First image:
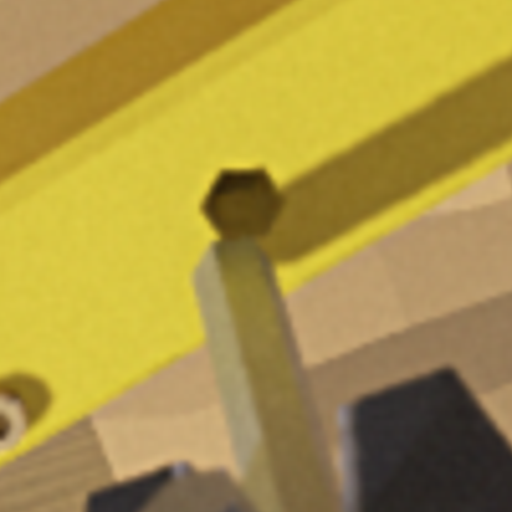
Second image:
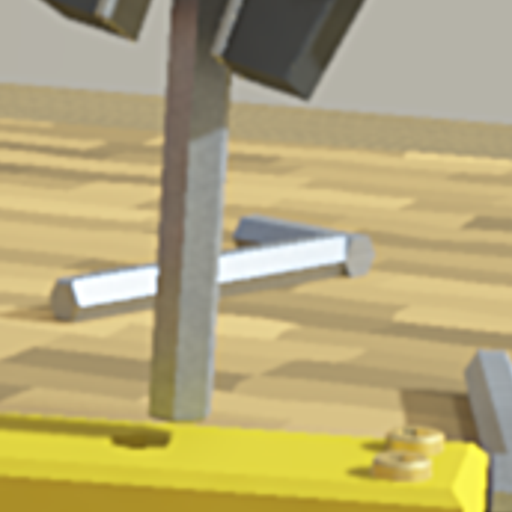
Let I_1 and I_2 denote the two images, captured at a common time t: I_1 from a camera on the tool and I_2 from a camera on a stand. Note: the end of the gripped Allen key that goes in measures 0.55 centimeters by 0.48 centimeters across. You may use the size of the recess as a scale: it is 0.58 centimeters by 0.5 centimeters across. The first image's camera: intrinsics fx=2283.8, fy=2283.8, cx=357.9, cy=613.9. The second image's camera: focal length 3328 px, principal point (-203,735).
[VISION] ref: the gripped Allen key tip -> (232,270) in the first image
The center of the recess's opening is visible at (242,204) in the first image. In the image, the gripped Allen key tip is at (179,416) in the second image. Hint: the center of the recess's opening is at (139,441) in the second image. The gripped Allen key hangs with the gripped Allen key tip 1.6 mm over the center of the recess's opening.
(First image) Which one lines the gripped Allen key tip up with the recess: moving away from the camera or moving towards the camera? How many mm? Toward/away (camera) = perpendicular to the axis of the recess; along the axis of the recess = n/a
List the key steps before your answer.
The first image: leading end at (232,270), recess at (242,204)
The second image: leading end at (179,416), recess at (139,441)
Let g be the gap along the axis, d the offset away from the first image's camera, and s the offset to the right in the first image
s ≈ -1.9 mm
In the first image it looks 3.8 mm out along the axis: 0.47 g + 0.88 d + 0.01 s = 3.8
In the second image it looks 2.1 mm out along the axis: 0.97 g + 0.22 d + 0.1 s = 2.1
Solving: g = 1.6 mm, d = 3.5 mm
=> Towards, 3.5 mm

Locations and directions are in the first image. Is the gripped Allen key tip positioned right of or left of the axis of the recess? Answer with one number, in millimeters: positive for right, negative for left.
-1.9

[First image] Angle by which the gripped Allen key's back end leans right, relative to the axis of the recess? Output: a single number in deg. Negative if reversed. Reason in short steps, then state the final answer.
Leading end at (232,270)
20 mm back along its center line: (278,439)
If it were straight, that would be at (283,435)
The difference has a component of 6.5 px left
At about 17.33 px/mm, that's 6.5 / 17.33 = 0.4 mm
Its back end leans asin(0.4 / 20) = 1° that way, so its leading end points right
=> -1
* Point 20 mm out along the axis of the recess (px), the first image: (295,362)
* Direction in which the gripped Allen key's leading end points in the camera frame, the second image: [-0.02, 0.94, 0.33]
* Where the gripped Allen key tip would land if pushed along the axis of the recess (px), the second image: (178,435)
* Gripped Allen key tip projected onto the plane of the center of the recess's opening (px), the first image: (228,258)

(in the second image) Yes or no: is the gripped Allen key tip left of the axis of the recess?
No

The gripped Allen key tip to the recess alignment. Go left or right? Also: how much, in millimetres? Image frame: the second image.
Left, 3.2 mm

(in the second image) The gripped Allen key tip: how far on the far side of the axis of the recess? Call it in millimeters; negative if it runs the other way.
2.3
